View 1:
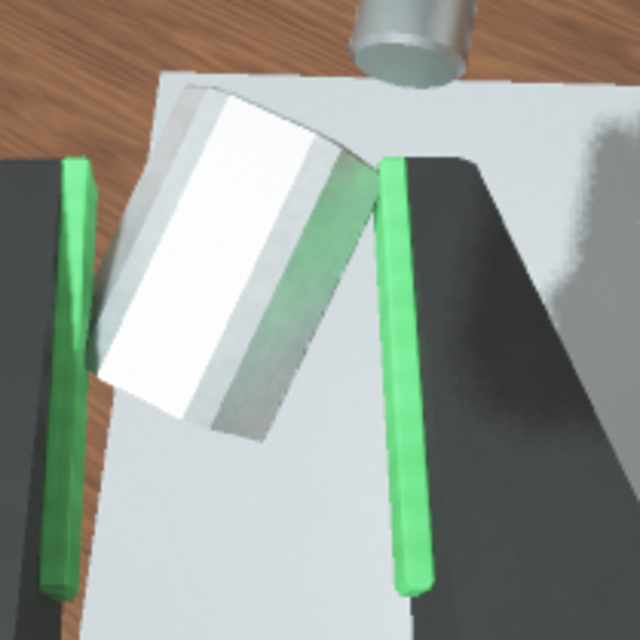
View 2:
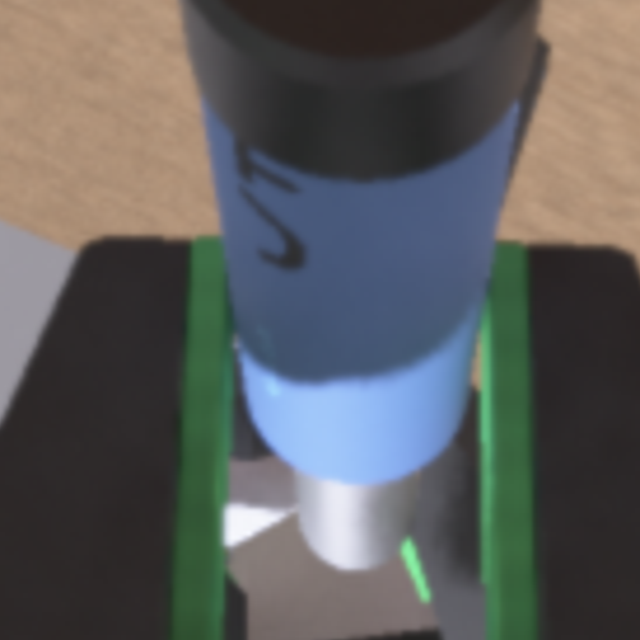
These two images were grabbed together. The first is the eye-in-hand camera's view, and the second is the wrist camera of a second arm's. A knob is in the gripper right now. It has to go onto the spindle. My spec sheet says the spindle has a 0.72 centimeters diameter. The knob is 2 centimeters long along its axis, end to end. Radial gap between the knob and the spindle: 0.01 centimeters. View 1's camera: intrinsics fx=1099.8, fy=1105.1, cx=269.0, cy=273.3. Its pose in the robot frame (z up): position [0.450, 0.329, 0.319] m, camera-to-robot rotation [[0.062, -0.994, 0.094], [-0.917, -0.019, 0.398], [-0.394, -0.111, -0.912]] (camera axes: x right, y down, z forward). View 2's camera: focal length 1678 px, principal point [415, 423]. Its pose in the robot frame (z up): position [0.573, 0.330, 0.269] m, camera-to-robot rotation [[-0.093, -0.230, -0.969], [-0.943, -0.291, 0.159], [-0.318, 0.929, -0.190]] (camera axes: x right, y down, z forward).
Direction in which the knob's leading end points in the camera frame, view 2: [0.29, -0.16, -0.94]

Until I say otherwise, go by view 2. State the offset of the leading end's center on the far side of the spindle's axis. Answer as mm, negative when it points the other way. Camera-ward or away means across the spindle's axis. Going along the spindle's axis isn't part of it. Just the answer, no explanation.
+9.1
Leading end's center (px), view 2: [246, 404]
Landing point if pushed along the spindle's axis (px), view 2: [244, 390]
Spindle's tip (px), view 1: [405, 66]
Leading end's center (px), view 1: [286, 131]
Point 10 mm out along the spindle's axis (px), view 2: [356, 560]

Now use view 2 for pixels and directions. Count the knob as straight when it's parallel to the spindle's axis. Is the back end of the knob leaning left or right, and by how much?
Left, 14°
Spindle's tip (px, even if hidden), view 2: [357, 515]
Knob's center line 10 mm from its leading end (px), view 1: [224, 262]
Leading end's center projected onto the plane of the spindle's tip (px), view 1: [293, 98]

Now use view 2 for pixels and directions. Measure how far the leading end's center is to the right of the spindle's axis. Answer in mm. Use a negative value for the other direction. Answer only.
-6.5

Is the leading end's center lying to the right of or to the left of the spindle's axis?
Left

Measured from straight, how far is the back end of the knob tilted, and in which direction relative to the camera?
12°, away from the camera

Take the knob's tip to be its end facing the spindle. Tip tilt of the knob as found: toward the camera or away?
As found, the tip is tilted 12° toward the camera.

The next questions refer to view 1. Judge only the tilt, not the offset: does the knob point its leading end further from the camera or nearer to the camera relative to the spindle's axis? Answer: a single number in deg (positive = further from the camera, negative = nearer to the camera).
-12

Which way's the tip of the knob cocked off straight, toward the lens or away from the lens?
Toward
